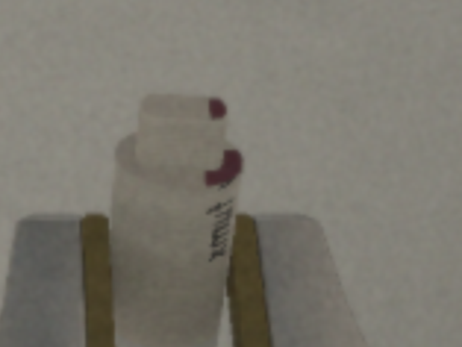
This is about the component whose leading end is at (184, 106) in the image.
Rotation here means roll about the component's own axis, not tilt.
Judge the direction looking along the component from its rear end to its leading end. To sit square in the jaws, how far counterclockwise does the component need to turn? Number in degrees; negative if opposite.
-4
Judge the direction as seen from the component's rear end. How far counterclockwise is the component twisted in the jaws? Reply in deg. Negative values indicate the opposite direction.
4
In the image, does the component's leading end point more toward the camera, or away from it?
toward
